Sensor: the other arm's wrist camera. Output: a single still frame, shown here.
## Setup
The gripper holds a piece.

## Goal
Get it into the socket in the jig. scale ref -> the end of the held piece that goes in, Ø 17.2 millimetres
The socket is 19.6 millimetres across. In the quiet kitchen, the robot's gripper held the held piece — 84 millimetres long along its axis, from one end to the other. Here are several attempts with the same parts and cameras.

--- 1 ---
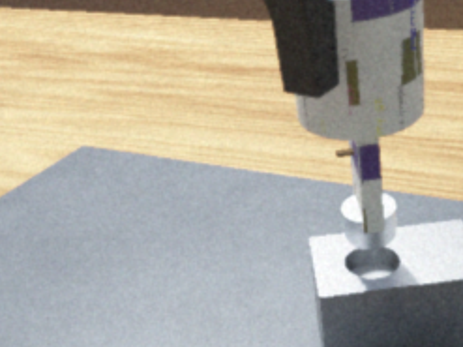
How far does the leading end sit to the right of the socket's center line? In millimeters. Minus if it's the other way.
0.0
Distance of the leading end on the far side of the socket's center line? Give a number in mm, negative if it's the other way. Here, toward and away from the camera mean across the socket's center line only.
-0.1
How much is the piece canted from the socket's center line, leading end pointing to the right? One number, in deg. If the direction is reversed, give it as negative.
2

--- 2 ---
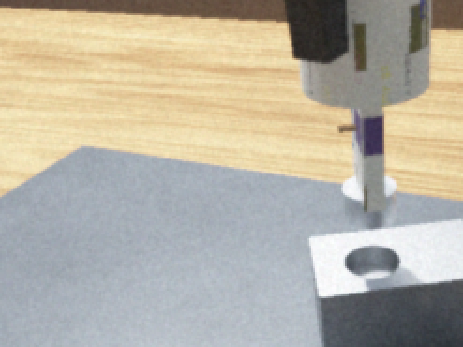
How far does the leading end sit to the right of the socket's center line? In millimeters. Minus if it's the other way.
0.0
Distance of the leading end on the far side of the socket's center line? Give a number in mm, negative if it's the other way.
0.0
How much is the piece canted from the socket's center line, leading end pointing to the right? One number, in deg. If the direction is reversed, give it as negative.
0

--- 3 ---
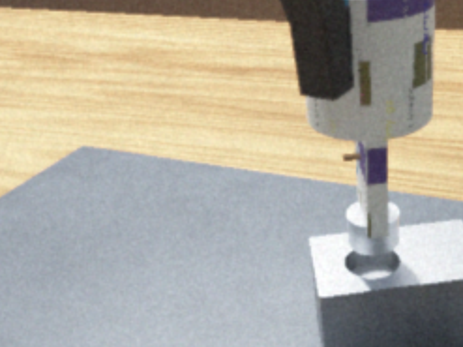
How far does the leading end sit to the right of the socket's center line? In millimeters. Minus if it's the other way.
0.8
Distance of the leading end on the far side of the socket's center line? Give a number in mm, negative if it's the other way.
-0.5
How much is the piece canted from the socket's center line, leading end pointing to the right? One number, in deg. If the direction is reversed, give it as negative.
0

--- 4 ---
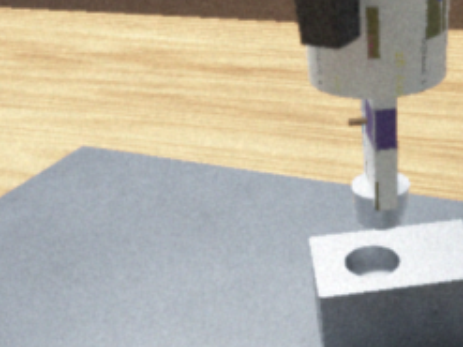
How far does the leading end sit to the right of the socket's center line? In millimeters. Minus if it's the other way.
3.5
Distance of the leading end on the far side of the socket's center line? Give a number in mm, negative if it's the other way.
-10.8
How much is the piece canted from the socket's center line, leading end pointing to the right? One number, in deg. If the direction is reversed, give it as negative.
0

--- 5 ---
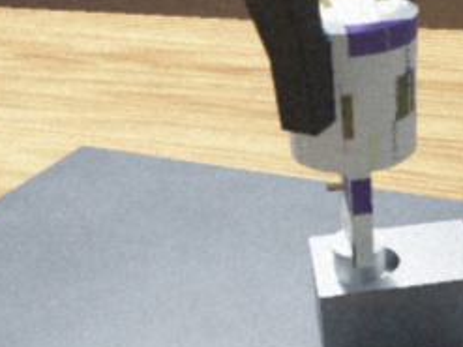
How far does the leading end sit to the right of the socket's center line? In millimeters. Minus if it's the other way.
-4.4
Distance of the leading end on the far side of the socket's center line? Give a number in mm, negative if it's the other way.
-7.5
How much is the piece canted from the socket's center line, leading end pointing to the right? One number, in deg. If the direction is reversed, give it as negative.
0

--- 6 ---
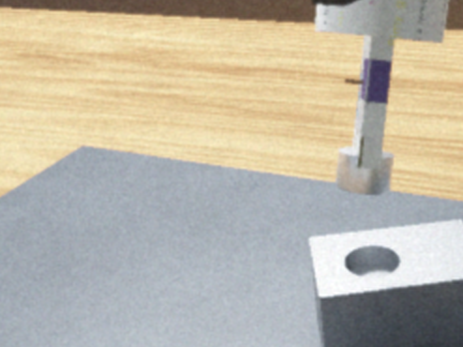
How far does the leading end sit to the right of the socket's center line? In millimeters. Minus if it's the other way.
-2.1
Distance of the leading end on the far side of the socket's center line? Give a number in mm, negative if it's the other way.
-4.6
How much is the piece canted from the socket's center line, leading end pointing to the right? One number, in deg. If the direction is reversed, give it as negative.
-8

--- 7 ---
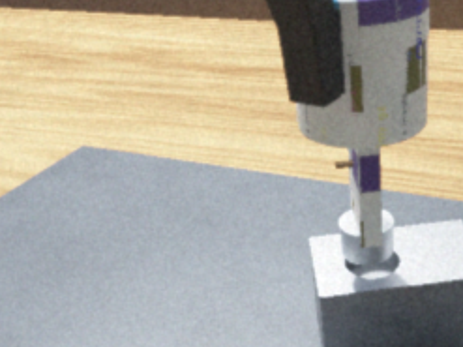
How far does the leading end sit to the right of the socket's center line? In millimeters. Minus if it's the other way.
-1.4
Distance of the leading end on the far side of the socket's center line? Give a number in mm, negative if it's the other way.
-6.8
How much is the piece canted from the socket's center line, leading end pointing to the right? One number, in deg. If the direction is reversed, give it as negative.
0

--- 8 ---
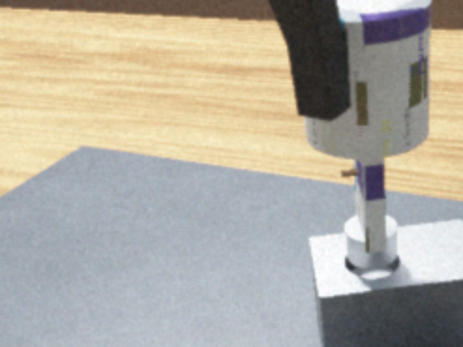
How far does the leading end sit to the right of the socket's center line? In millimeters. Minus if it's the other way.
0.0
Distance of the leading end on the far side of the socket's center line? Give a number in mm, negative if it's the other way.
-0.3
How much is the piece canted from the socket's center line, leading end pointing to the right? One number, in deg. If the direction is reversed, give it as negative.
0
